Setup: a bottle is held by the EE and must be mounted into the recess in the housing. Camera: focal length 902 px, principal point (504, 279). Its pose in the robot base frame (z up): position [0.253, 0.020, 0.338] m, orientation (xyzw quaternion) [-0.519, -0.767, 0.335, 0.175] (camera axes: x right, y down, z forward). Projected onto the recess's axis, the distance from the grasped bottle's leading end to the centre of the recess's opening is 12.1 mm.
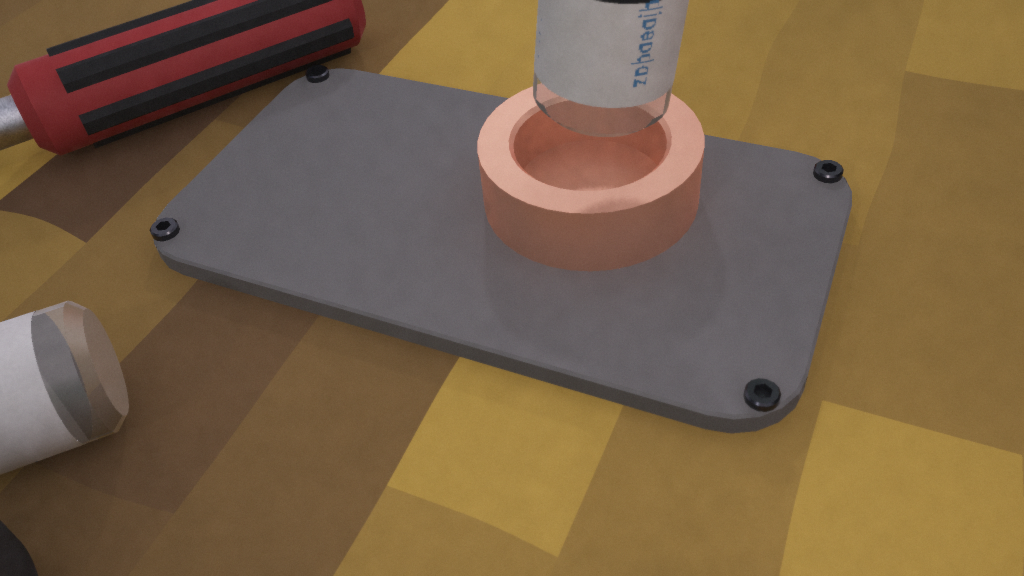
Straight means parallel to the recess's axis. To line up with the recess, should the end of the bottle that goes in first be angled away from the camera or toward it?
away

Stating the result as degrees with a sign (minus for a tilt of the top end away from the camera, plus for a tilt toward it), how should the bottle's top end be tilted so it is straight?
+2°

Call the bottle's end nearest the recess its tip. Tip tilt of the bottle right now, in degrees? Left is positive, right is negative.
+6°

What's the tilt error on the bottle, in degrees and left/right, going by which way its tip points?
6° left

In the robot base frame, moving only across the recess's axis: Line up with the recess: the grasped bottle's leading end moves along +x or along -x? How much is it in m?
-x, 0.0064 m

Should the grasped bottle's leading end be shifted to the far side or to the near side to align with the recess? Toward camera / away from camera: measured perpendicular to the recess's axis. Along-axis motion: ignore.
Far side

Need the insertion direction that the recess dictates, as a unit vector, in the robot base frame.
[0.00, 0.00, -1.00]

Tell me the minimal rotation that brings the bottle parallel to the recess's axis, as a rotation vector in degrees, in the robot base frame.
[5, 5, 0]

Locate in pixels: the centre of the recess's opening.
(589, 138)

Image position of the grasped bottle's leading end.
(599, 105)

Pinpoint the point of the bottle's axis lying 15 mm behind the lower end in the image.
(610, 19)

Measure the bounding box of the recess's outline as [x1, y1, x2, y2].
[513, 94, 666, 187]

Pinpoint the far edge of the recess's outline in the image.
(589, 94)

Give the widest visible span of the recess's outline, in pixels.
154 px

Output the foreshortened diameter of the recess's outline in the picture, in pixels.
93 px

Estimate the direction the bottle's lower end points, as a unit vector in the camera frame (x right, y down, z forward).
[-0.03, 0.72, 0.69]

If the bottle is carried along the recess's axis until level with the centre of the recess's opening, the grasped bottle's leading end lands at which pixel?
(599, 164)

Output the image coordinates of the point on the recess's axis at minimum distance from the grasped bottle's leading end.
(588, 79)
